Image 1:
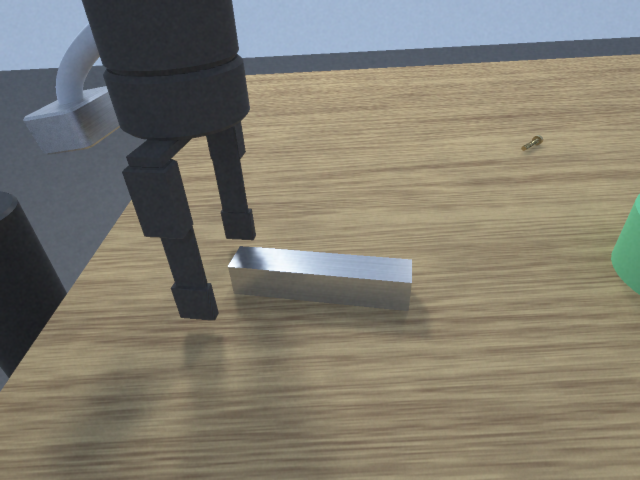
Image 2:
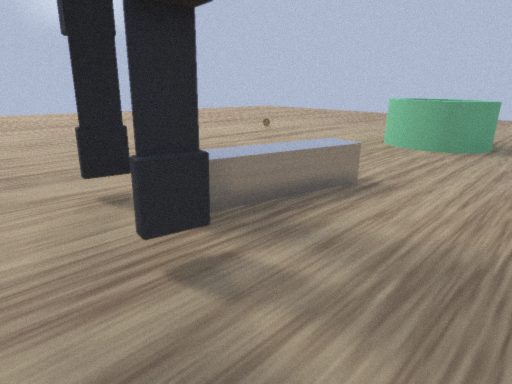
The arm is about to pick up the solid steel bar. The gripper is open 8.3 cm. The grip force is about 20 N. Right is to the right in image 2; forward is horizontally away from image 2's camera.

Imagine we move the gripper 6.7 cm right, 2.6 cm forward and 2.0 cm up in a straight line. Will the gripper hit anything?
No.
